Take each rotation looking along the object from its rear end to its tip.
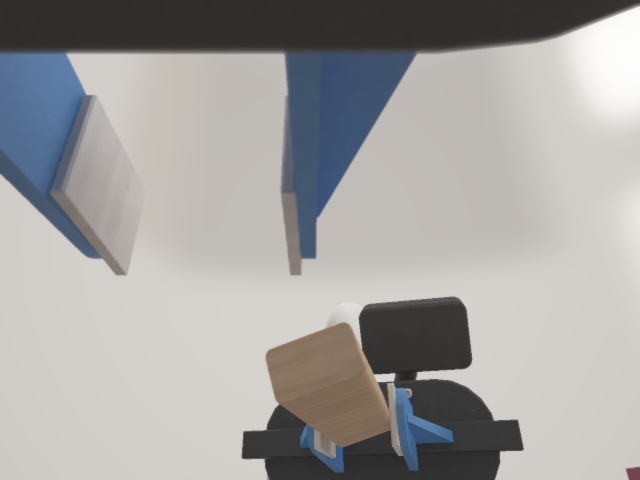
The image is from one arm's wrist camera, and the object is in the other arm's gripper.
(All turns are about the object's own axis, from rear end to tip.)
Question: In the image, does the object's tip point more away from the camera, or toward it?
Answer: Toward
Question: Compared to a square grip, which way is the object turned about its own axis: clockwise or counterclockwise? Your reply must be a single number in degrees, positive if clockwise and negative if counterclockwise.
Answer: 16.6
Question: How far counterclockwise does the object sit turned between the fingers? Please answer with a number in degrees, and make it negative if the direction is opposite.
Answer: -16.6
